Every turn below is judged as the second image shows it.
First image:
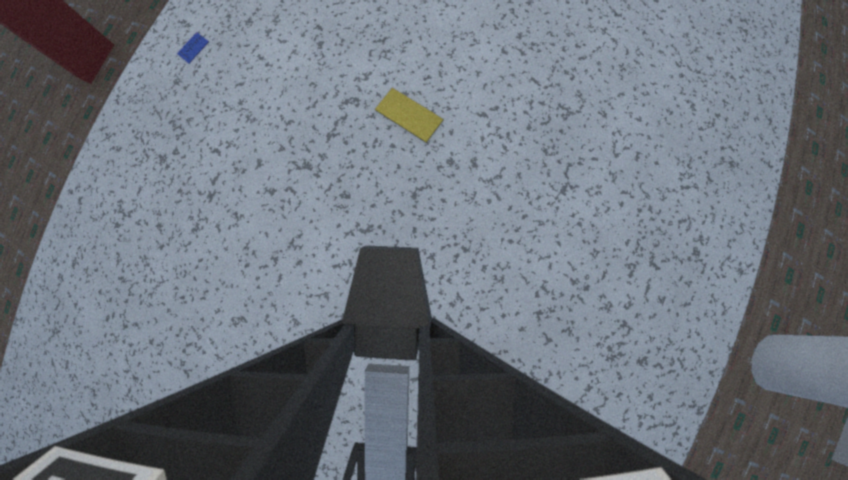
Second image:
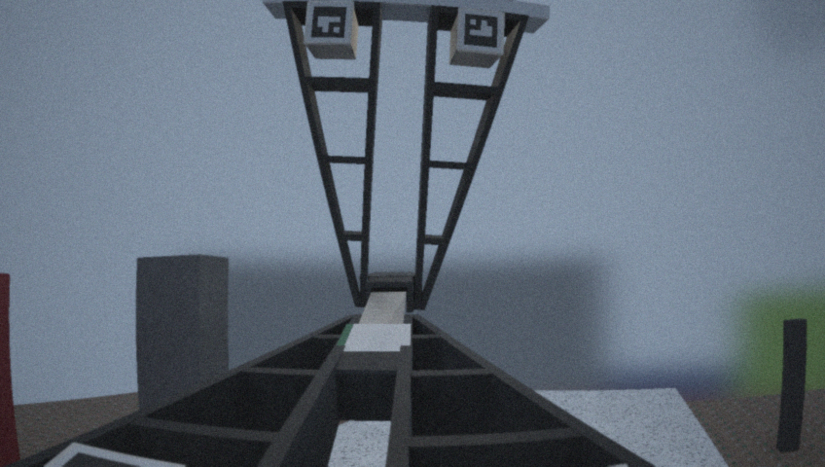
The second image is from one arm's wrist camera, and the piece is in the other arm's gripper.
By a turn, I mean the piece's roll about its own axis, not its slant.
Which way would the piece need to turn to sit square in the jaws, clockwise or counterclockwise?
Clockwise
